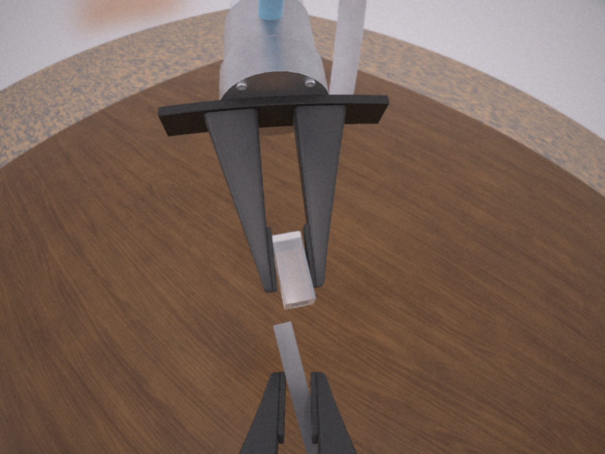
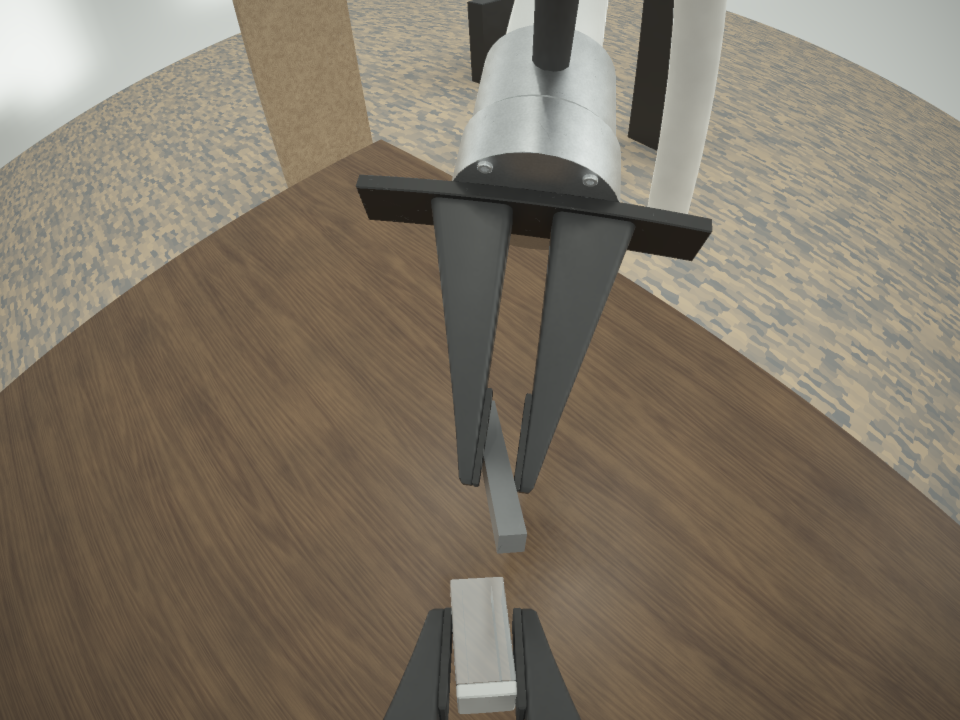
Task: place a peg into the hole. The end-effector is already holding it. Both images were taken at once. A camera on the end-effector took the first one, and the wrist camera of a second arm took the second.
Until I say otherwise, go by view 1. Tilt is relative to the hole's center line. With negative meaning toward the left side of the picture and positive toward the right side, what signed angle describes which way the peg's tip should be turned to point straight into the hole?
+1.7°
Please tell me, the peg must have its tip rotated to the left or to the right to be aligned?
To the right.
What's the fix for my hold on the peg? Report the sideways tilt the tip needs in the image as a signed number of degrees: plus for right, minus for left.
1.7°
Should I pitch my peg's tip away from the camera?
Yes.
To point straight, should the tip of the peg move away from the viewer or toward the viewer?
away
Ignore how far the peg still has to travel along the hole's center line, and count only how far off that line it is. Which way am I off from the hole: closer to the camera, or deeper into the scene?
Closer to the camera.
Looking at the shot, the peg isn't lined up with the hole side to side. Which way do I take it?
Right
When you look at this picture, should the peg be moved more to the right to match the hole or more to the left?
right
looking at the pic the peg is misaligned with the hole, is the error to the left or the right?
to the left
